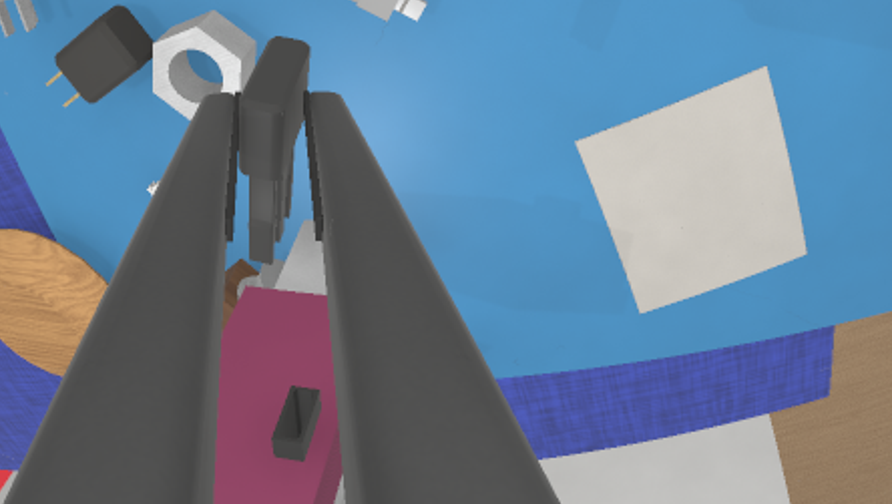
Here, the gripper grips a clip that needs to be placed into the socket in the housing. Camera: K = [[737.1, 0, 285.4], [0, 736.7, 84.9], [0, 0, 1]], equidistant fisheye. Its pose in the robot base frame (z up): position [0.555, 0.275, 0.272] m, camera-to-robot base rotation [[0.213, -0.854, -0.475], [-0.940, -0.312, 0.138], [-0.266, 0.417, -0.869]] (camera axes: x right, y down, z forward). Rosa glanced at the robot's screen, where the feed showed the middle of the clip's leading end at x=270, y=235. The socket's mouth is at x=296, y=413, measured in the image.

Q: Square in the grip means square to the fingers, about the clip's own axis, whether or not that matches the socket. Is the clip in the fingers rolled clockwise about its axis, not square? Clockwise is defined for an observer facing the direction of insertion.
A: Yes
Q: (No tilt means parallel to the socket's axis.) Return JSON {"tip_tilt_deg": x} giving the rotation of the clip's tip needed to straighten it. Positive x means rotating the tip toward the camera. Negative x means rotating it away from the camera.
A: {"tip_tilt_deg": 16}
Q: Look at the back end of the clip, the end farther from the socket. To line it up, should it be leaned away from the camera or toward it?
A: Away
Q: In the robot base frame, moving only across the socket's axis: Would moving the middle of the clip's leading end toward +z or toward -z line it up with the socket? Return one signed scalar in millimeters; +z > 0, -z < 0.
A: -6.1
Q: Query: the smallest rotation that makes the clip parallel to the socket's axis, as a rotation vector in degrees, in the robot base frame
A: [-4, 12, 10]
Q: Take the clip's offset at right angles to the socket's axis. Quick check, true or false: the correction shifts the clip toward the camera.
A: False
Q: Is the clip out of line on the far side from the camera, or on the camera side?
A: On the camera side, 5.9 mm.
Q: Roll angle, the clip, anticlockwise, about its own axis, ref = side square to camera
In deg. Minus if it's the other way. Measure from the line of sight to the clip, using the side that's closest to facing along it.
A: -15
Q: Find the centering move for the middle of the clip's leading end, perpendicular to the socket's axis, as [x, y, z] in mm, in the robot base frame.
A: [-0.2, 0.5, -6.1]
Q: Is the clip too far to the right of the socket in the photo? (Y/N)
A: N
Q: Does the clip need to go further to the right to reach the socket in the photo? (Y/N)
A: Y
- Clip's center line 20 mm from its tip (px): x=272, y=171
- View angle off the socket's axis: 40°
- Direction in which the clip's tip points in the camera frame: [-0.04, 0.77, 0.64]
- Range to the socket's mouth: 20.9 cm
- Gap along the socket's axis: 66.4 mm
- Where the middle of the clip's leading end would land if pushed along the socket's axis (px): x=292, y=430
